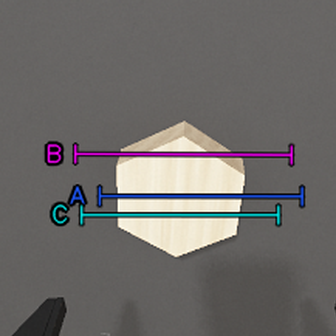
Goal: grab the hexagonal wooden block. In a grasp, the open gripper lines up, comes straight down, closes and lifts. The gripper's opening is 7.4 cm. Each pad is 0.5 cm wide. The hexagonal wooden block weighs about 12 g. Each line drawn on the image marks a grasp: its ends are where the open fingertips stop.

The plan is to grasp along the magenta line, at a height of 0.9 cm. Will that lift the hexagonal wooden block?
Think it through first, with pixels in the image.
Open fingertips: [75, 153] and [291, 154]
Way in: clear.
The fingers overlap it by 0.4 cm from their tips.
They meet a corner or a slope.
That's too steep for friction to hold.
Answer: No.
